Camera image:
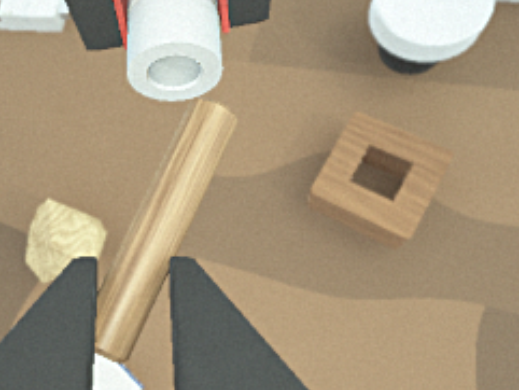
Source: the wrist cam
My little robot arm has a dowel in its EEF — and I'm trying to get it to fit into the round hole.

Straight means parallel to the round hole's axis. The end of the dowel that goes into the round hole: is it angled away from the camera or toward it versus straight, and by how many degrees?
Toward the camera, 7.7°
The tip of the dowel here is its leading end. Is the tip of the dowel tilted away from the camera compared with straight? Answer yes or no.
no
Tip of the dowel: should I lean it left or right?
Left.
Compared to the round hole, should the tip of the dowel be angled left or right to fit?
Left.
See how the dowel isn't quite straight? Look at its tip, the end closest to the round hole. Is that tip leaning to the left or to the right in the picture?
Right
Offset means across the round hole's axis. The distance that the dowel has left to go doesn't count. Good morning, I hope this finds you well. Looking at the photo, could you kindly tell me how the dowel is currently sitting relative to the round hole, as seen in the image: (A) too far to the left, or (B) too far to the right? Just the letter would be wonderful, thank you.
B
